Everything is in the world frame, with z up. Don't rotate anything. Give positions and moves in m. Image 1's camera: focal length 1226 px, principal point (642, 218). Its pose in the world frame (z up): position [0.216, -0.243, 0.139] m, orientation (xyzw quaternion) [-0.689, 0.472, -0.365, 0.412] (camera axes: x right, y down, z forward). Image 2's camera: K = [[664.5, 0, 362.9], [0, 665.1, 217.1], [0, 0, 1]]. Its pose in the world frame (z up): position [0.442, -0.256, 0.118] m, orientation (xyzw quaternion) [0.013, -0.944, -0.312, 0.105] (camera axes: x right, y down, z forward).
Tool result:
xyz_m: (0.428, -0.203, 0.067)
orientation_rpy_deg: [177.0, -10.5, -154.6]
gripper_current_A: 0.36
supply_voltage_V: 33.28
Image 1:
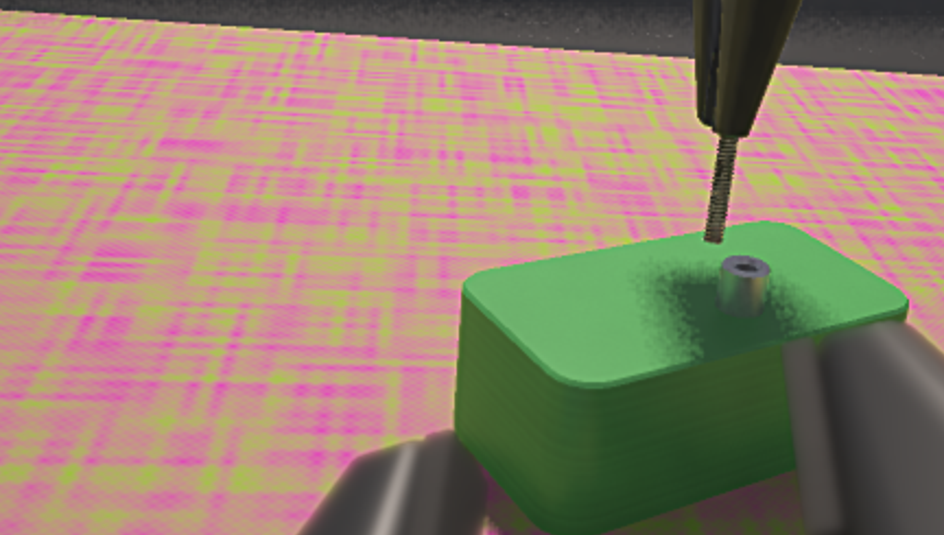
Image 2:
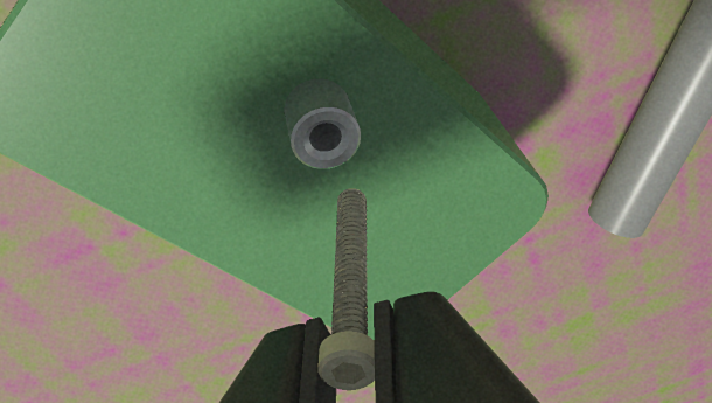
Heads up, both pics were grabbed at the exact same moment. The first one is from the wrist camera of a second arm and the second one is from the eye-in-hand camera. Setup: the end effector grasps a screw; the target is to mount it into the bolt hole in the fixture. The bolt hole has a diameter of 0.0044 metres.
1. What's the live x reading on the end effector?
0.428 m
